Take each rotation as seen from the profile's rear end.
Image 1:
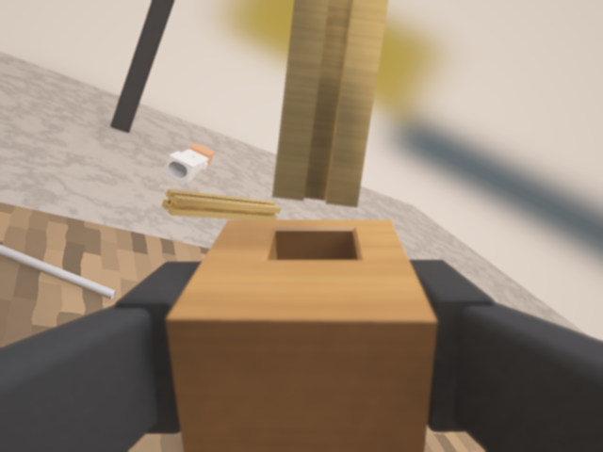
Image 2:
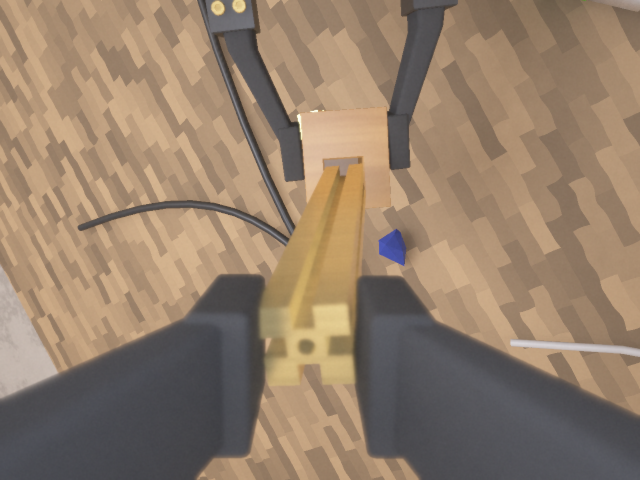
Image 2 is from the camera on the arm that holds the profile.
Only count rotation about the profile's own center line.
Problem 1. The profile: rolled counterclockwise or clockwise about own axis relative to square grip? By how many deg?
counterclockwise, 7.3°
